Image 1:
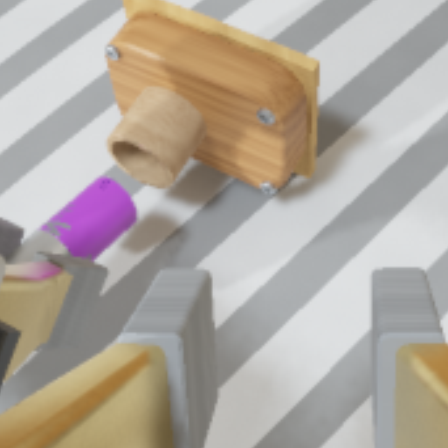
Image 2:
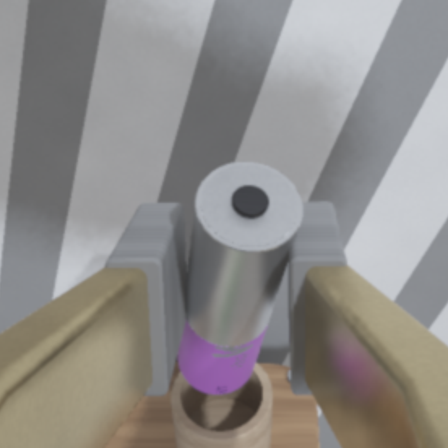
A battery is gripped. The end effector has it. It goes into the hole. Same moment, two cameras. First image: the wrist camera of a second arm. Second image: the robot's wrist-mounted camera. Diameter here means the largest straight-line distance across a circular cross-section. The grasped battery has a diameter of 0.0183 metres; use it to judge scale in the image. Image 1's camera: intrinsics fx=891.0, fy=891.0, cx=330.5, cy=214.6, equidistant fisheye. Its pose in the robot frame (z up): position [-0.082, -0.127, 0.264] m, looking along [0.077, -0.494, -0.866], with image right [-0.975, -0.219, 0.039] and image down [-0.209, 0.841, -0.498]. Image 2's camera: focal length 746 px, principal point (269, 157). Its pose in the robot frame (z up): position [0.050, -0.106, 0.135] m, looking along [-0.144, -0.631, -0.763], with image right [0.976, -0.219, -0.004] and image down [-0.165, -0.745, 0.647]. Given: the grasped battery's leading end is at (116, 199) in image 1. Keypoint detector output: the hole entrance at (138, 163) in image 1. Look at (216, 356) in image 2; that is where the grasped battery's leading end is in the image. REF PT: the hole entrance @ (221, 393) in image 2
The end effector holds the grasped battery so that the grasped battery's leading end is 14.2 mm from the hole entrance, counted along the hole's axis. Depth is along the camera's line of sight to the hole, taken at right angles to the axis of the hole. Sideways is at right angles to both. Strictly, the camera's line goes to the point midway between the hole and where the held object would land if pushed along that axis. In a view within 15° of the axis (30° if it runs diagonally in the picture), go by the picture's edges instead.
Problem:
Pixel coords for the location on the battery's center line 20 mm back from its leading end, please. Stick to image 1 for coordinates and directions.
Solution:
(72, 239)

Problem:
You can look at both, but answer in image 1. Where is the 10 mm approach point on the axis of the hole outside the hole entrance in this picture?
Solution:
(120, 187)

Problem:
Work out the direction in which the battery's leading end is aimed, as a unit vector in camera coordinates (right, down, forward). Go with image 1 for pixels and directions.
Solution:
[0.53, -0.59, 0.60]

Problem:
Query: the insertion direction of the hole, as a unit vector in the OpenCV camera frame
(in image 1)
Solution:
[0.44, -0.77, 0.46]

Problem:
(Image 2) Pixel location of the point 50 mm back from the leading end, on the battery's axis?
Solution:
(239, 249)

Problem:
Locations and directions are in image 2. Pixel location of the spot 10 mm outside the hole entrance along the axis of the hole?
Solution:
(220, 369)

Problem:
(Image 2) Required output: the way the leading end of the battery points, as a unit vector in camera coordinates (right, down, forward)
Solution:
[-0.14, 0.60, 0.78]

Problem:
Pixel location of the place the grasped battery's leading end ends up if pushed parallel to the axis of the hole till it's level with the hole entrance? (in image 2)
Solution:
(218, 390)

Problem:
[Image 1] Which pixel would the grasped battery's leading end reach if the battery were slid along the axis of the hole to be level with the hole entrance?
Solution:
(141, 165)

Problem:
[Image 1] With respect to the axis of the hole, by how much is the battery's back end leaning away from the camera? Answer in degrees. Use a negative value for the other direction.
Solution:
-8

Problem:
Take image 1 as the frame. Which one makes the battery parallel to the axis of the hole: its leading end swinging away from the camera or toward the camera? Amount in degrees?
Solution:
Toward, 8°

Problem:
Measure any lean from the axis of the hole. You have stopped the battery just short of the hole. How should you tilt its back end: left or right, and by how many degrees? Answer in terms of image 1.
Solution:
Right, 12°

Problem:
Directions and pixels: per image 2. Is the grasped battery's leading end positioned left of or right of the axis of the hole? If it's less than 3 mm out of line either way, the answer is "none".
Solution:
none

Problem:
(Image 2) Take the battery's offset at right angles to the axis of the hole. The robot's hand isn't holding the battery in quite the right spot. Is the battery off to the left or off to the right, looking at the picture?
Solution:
It's off to the left.
